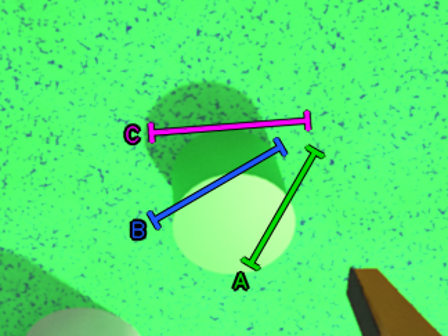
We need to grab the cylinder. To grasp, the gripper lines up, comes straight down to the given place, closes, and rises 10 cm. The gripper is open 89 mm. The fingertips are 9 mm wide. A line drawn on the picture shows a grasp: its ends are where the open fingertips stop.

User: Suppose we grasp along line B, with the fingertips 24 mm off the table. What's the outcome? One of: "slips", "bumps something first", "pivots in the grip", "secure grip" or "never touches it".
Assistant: secure grip
